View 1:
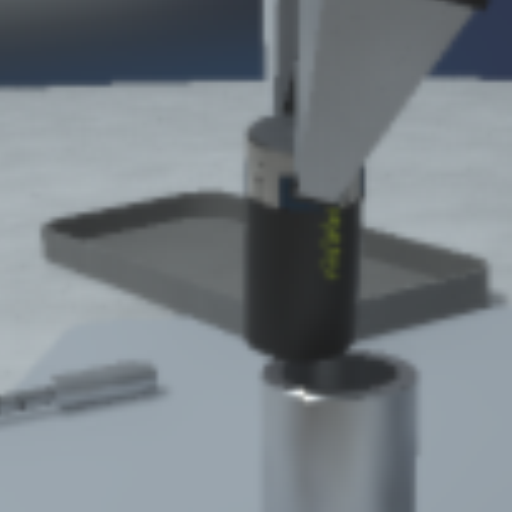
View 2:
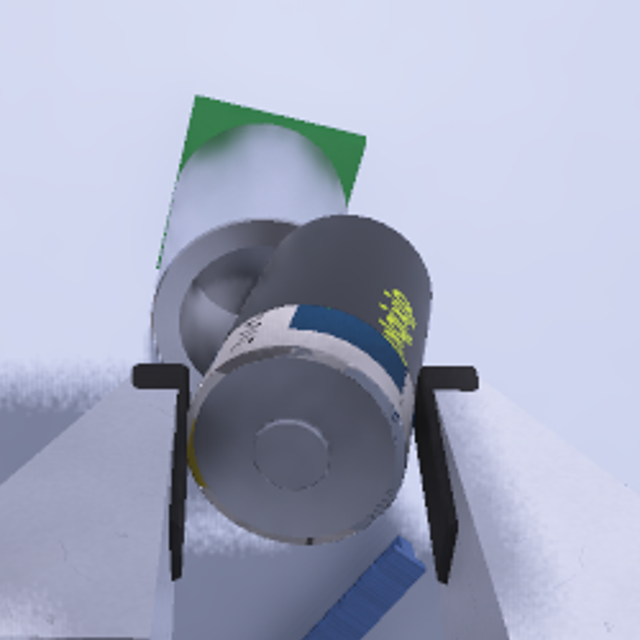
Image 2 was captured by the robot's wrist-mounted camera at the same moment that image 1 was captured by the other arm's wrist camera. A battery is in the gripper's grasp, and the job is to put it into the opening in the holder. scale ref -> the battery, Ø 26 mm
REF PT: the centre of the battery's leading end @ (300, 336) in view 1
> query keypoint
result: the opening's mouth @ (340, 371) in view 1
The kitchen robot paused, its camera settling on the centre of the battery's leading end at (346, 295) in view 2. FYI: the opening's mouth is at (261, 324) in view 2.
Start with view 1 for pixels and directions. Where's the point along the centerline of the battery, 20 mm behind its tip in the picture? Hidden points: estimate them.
(302, 257)
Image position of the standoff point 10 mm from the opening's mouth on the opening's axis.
(340, 329)
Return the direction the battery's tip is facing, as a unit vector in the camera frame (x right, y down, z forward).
[-0.03, 0.81, 0.58]
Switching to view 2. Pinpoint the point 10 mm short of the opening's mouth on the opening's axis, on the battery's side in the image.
(262, 350)
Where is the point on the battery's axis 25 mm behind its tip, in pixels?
(323, 362)
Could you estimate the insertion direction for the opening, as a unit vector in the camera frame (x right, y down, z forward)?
[0.03, -0.45, 0.89]
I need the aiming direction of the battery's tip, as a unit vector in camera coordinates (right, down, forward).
[0.23, -0.43, 0.87]
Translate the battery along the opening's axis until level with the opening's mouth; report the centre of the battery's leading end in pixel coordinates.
(343, 284)
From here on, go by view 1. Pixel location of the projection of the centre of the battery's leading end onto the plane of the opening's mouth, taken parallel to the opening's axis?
(299, 356)
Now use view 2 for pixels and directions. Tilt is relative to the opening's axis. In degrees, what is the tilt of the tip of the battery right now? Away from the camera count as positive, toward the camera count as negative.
+2°
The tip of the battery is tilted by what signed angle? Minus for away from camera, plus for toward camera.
-2°
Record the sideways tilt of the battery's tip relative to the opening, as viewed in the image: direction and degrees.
Right, 11°
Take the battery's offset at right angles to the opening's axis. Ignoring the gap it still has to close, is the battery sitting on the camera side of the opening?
Yes
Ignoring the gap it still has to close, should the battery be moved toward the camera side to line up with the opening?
No
